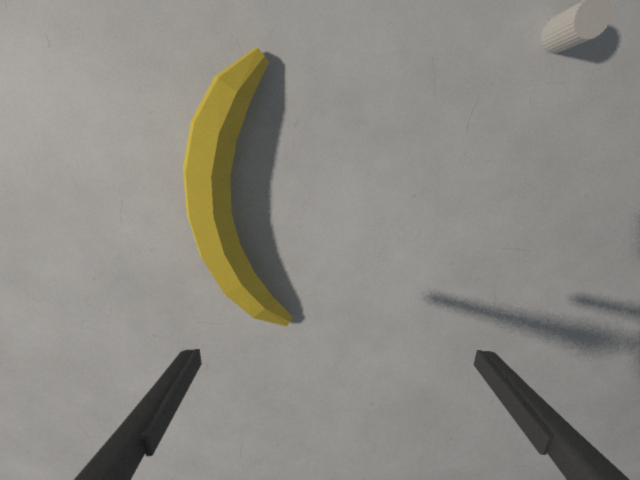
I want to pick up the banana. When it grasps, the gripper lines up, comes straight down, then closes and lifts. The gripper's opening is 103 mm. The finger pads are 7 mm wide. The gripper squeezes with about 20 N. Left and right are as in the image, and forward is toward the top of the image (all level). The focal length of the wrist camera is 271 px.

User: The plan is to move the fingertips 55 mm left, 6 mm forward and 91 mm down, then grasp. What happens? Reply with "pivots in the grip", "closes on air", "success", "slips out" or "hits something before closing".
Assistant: slips out

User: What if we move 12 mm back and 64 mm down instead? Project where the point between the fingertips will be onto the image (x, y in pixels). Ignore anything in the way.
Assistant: [330, 297]

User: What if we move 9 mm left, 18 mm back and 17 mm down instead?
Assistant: [314, 362]

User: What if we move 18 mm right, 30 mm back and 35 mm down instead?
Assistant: [366, 355]

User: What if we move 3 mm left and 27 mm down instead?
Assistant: [328, 315]

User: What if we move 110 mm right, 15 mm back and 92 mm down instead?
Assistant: [480, 281]

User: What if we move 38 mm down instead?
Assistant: [333, 303]

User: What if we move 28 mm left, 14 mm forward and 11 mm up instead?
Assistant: [254, 347]
